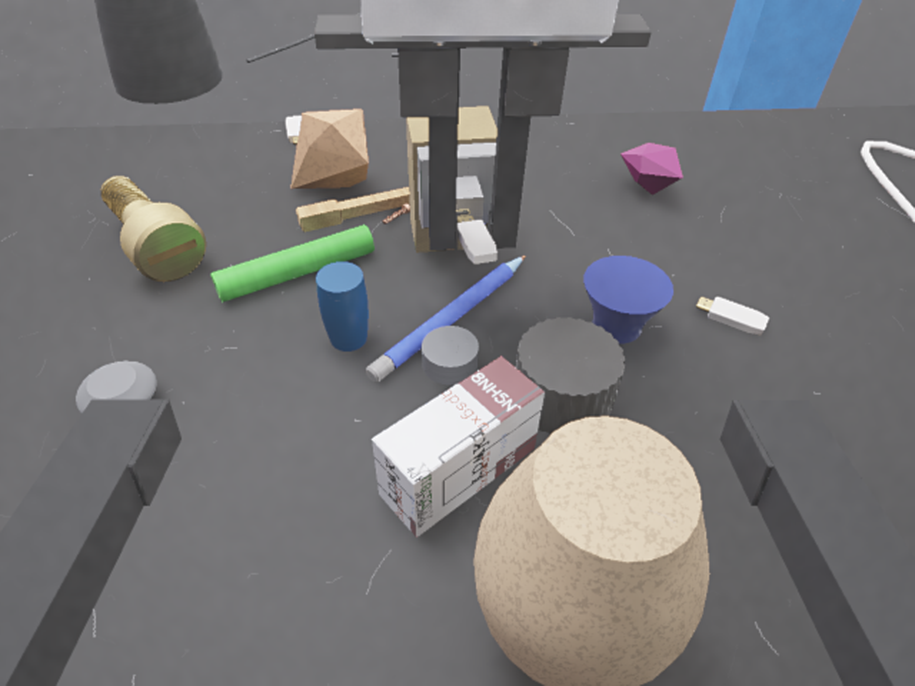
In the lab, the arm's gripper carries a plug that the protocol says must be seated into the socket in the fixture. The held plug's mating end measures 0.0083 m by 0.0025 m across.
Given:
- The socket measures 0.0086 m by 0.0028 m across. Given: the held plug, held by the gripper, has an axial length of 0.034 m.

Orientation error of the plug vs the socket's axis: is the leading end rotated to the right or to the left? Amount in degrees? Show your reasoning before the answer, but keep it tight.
Leading end at (464, 218)
30 mm back along its center line: (482, 252)
If it were straight, that would be at (474, 256)
The difference has a component of 8.3 px to the right
At about 2.18 px/mm, that's 8.3 / 2.18 = 3.8 mm
Its tail end leans asin(3.8 / 30) = 7° that way, so its leading end points to the left
=> 7 deg left
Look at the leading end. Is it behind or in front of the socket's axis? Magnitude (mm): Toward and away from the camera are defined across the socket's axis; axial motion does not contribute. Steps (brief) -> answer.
Leading end at (464, 218), socket at (460, 213)
Gap along the axis ≈ 2.6 mm
Pushed straight in, it lands at (464, 215)
Its miss has a component of 3.2 px away from the viewer
Scale that way ≈ 1.67 px/mm
Offset = 3.2 / 1.67 = 1.9 mm
=> 1.9 mm behind
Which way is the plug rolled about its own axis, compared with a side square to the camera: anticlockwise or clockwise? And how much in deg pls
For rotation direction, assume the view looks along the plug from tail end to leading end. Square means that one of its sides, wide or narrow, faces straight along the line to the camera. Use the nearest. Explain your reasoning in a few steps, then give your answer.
Across its leading end, its midline runs from (456, 219) to (472, 217)
Square to the camera, that would run from (457, 222) to (472, 214)
So it's rolled about 24° clockwise
=> 24 deg clockwise
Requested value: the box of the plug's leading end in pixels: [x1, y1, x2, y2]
[456, 215, 472, 221]
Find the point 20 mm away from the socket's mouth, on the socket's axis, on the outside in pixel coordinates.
(466, 237)
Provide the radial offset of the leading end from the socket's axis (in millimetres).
2.4
